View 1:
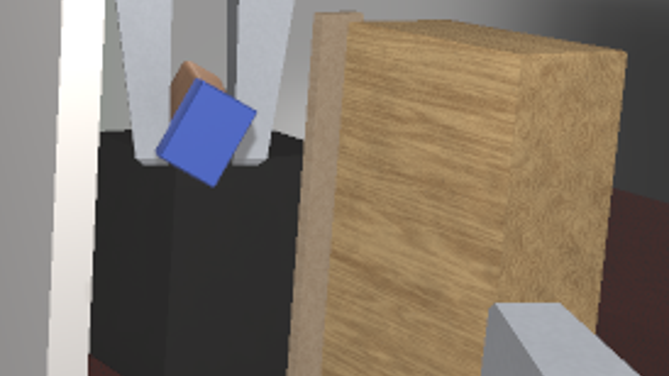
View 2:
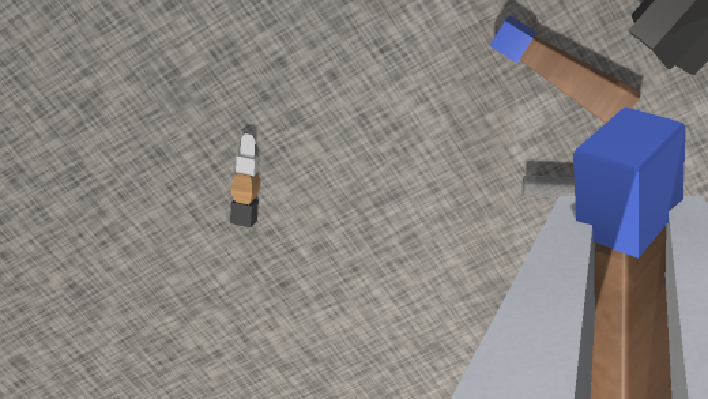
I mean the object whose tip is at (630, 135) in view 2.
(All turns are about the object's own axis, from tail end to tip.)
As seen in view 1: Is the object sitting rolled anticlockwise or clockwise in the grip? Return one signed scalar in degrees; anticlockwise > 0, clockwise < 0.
-29
